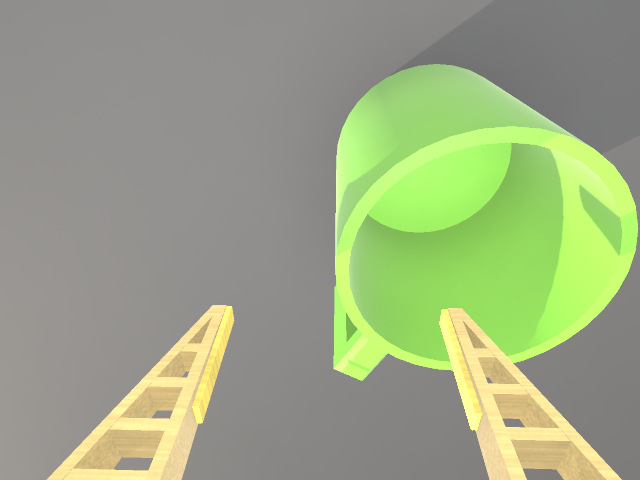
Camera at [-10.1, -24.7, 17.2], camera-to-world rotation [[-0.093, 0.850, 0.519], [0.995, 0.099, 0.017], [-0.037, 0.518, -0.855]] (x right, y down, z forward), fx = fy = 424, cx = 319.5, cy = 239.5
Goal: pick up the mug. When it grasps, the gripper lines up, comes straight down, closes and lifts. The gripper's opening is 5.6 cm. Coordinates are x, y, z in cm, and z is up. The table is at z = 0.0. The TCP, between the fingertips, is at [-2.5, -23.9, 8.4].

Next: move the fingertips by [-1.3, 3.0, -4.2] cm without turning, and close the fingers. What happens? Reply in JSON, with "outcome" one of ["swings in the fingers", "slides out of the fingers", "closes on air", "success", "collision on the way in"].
{"outcome": "collision on the way in"}

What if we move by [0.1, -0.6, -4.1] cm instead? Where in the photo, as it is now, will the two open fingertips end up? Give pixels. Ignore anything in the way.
[241, 236] and [399, 237]

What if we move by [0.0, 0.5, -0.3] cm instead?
[251, 307] and [454, 310]

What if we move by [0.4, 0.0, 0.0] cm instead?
[233, 323] and [436, 326]

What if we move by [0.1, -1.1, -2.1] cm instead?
[214, 267] and [392, 269]
